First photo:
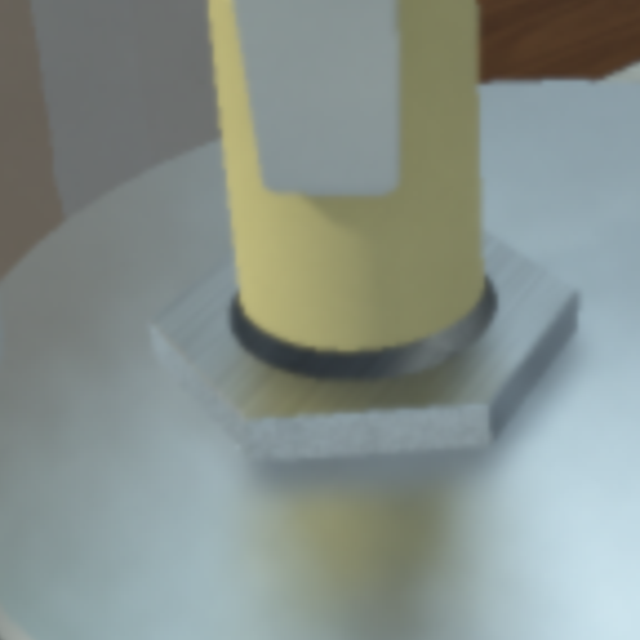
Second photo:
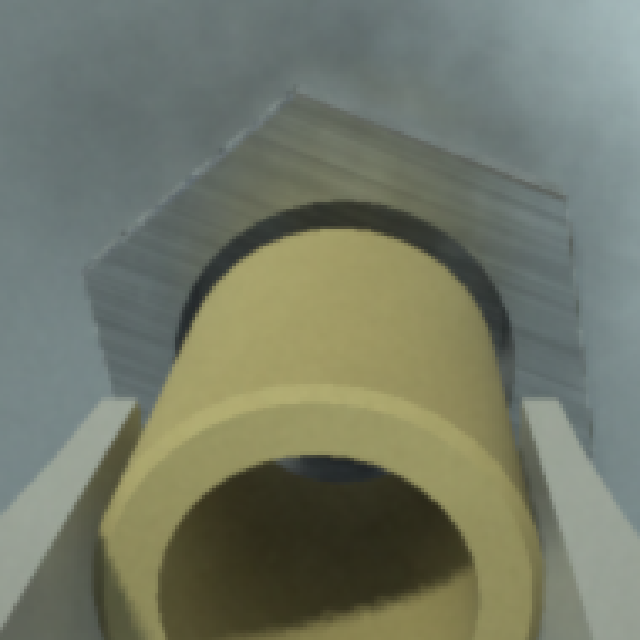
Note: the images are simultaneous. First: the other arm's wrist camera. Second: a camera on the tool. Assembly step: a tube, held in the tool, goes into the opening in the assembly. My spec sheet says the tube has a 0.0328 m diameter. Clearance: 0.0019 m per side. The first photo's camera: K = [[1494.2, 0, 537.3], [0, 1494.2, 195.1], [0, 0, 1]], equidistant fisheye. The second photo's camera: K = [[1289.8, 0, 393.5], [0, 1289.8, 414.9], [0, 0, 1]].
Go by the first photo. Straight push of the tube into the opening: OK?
Yes. It's lined up and straight, so guide it straight in.
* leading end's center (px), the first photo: x=361, y=283
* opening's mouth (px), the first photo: x=362, y=304
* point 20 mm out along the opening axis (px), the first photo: x=352, y=171
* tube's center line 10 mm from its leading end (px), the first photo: x=357, y=217
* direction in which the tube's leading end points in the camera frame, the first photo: [0.01, 0.89, 0.46]
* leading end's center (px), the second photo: x=340, y=382
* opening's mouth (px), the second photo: x=345, y=369
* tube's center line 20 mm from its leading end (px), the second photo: x=332, y=459
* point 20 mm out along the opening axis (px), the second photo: x=337, y=442
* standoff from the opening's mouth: 0.0035 m
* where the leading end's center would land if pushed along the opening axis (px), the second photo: x=341, y=371
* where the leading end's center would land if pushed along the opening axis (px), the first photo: x=363, y=305
